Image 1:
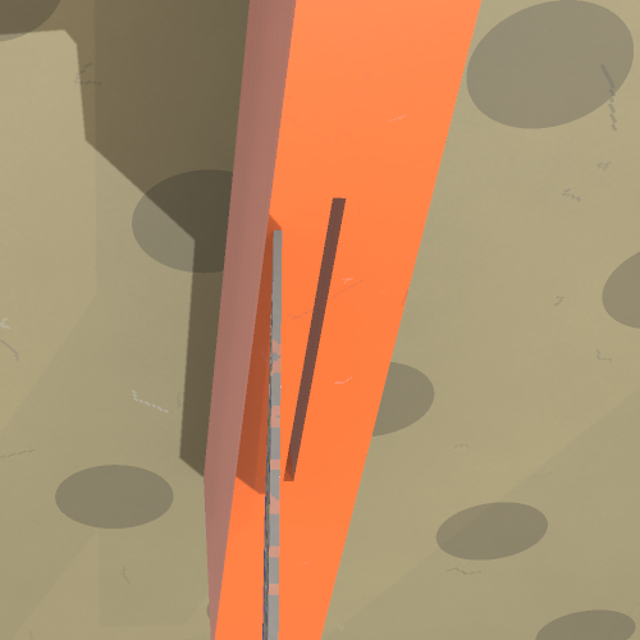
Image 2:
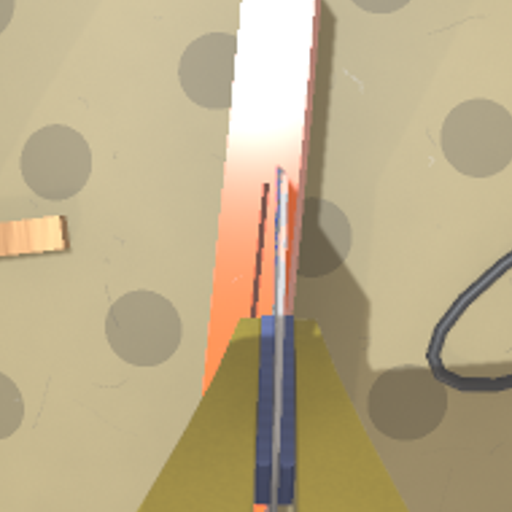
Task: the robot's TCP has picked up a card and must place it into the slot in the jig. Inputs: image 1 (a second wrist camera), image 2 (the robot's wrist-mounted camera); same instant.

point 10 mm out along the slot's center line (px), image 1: (318, 425)
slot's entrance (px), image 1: (310, 357)
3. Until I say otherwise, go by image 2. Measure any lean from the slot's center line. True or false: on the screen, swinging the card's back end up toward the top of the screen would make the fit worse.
False
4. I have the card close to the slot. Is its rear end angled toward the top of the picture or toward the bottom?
Bottom
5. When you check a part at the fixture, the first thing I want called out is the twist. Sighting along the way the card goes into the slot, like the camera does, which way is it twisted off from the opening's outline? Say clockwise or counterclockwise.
counterclockwise
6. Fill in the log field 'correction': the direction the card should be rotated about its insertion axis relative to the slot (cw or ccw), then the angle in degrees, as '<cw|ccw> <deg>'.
cw 4
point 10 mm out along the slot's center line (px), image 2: (250, 306)
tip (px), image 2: (275, 285)
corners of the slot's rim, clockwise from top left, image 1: (331, 203), (345, 204), (294, 477), (283, 477)
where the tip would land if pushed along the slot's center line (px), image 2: (276, 284)
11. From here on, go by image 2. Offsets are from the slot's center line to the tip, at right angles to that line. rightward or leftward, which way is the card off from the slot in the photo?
rightward
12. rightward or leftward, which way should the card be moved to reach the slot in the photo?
leftward
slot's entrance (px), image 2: (254, 301)
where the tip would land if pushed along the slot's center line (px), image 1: (271, 378)
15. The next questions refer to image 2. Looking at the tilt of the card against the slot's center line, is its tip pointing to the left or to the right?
left
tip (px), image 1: (272, 391)
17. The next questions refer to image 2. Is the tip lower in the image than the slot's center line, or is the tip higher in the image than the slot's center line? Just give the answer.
higher
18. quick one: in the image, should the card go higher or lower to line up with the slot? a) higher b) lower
b
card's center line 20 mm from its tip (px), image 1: (270, 527)
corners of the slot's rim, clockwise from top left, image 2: (263, 187), (269, 187), (246, 412), (240, 411)
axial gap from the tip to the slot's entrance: 1.9 mm
